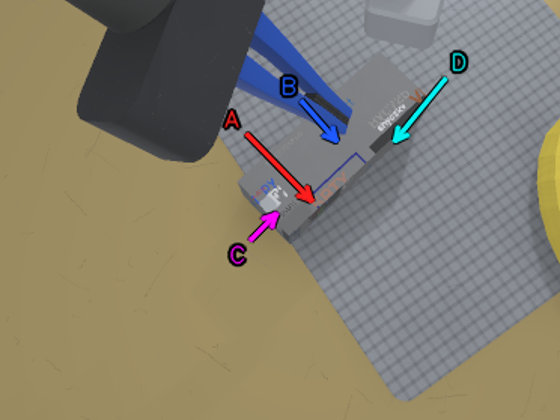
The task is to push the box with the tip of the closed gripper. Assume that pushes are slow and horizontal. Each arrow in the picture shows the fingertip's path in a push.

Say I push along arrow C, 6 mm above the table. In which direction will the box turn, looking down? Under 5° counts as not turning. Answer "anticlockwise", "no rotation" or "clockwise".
no rotation
